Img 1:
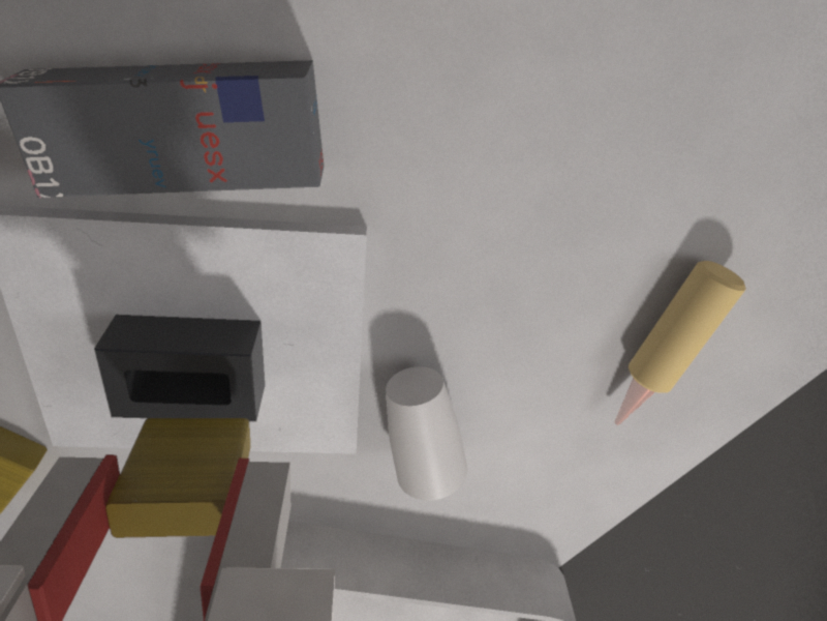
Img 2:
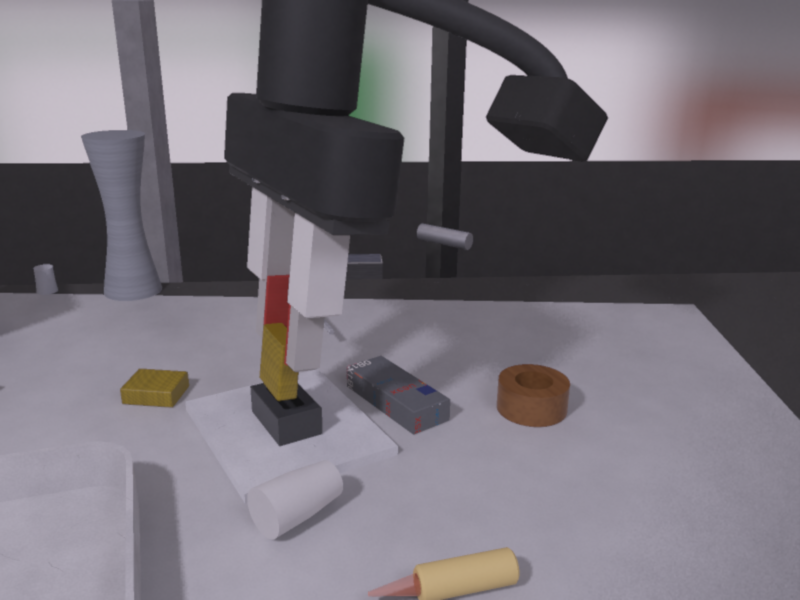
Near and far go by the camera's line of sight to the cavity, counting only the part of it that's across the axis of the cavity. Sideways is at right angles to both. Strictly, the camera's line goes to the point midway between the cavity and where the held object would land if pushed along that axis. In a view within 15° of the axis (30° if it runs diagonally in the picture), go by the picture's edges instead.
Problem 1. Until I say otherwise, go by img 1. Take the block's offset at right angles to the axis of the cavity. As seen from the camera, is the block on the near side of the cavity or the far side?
far

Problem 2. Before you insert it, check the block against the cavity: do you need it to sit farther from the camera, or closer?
Closer

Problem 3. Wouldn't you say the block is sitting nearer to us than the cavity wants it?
No

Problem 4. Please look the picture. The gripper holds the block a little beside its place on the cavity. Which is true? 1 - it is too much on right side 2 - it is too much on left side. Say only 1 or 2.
1

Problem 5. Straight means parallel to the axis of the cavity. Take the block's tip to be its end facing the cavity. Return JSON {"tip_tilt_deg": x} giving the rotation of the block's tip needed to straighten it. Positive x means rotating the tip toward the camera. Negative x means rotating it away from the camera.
{"tip_tilt_deg": 7.2}

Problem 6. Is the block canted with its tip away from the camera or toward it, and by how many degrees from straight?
Tip away from the camera, 7.2°
